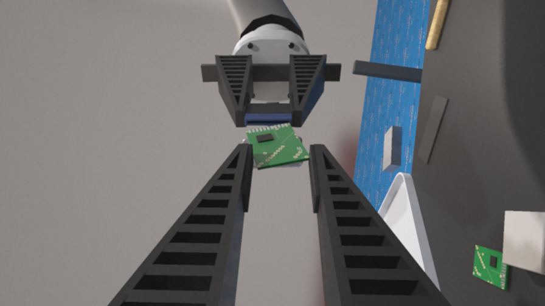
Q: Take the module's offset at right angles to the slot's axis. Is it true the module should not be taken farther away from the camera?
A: No

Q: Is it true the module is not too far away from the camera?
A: Yes

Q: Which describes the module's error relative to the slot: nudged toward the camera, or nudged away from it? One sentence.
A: It's nudged toward the camera.

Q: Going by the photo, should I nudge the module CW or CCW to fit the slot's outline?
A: Nudge it 4° CW.

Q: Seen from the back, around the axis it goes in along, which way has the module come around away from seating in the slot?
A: Counterclockwise

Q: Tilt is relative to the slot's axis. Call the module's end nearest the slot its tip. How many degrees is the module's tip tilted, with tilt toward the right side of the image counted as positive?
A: -13°

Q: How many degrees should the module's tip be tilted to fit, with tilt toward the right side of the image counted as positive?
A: 13°

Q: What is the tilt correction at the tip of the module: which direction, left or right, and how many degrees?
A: Right, 13°

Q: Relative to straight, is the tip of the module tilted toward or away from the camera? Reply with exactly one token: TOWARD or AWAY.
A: AWAY

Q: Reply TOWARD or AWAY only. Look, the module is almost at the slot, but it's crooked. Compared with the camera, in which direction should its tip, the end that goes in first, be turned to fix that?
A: TOWARD

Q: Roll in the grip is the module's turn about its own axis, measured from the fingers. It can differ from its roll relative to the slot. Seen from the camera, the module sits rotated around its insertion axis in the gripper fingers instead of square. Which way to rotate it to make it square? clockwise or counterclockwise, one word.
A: clockwise

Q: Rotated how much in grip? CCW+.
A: +4°

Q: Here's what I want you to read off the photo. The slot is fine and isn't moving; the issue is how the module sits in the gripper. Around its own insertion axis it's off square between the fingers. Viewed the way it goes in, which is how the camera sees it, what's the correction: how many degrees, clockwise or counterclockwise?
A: 4 degrees clockwise
